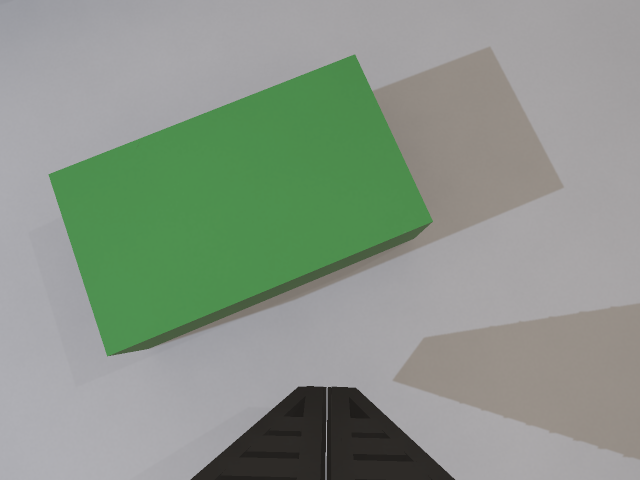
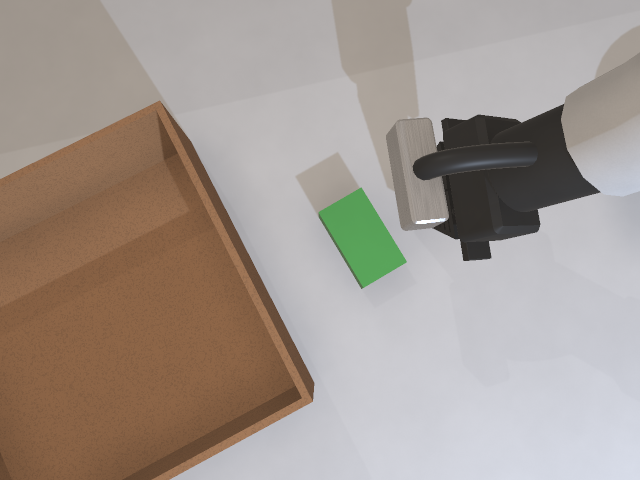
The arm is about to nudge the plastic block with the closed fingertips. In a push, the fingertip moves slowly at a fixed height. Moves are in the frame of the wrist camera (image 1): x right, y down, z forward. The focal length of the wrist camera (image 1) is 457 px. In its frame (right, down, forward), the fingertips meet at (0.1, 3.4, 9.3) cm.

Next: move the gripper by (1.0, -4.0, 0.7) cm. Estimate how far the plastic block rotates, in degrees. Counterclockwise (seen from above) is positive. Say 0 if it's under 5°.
19

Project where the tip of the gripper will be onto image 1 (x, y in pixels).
(372, 209)

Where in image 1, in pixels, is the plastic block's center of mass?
(246, 209)

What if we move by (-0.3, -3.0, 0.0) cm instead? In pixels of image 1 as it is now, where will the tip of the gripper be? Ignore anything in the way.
(313, 258)

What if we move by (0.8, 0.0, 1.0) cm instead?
(361, 387)

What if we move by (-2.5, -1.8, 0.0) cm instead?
(202, 313)

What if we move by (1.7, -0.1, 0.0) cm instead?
(411, 401)
